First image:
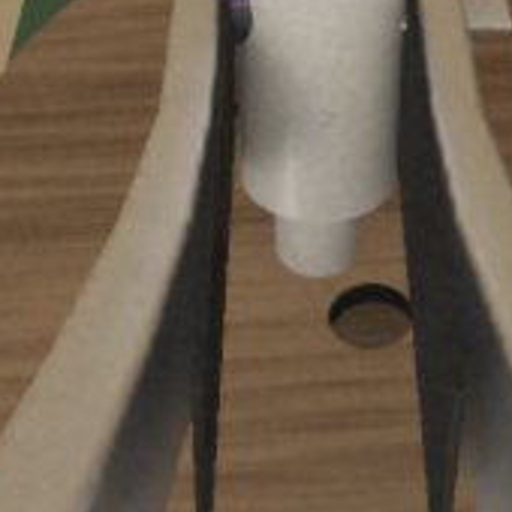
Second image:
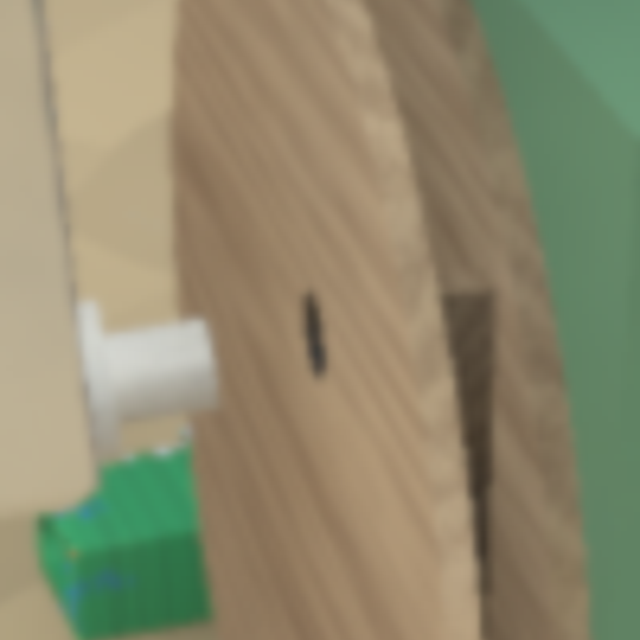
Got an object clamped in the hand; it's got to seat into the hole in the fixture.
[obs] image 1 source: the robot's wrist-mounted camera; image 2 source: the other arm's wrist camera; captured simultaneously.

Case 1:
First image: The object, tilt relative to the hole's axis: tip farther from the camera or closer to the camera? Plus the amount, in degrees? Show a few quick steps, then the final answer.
If it were straight, the object would be seen about 44° from end-on
It's seen about 50° from end-on
Its rear end leans 50 - 44 = 6° farther from the camera, so its tip points closer to the camera
=> 6° closer

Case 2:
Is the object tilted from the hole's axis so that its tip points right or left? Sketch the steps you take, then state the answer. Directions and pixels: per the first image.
Tip at (317, 250)
20 mm back along its center line: (320, 33)
If it were straight, that would be at (297, 51)
The difference has a component of 25.1 px right
At about 14.0 px/mm, that's 25.1 / 14.0 = 1.8 mm
Its rear end leans asin(1.8 / 20) = 5° that way, so its tip points left
=> left

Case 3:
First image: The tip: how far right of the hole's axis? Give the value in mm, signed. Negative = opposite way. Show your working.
Tip at (317, 250), hole at (370, 315)
Gap along the axis ≈ 8.7 mm
Pushed straight in, it lands at (325, 324)
Its miss has a component of 45.8 px left
Scale that way ≈ 12.12 px/mm
Offset = 45.8 / 12.12 = 3.8 mm
=> -3.8

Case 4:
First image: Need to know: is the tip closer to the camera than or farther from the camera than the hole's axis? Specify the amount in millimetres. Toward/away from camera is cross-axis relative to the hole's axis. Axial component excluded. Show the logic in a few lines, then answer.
The first image: tip at (317, 250), hole at (370, 315)
The second image: tip at (211, 363), hole at (314, 336)
Let g be the gap along the axis, d the offset away from the first image's camera, and s the offset to the right in the first image
s ≈ -3.8 mm
In the first image it looks 5.3 mm out along the axis: 0.66 g + 0.75 d + 0.02 s = 5.3
In the second image it looks 7.8 mm out along the axis: 0.98 g + 0.09 d + 0.18 s = 7.8
Solving: g = 8.7 mm, d = -0.5 mm
=> 0.5 mm closer

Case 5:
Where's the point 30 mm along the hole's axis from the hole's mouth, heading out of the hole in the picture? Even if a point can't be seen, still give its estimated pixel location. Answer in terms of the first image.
(348, 27)

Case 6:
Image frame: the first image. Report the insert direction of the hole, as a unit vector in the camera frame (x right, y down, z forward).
[0.08, 0.82, 0.57]

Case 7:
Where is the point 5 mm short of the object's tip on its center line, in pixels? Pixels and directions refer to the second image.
(145, 374)

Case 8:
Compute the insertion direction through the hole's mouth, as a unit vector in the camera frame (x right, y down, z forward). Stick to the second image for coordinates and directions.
[0.96, -0.14, 0.26]

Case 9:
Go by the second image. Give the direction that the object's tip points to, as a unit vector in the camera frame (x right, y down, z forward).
[0.98, -0.18, 0.13]

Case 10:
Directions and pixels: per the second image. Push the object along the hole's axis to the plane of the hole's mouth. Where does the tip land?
(325, 350)

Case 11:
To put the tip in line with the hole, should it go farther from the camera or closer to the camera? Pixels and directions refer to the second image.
farther

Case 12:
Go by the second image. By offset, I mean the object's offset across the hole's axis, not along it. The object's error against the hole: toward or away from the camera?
Toward

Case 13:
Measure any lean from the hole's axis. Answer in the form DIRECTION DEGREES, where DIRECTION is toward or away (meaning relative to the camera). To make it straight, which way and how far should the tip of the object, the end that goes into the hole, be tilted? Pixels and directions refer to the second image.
away 7

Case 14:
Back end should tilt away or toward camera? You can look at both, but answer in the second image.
toward
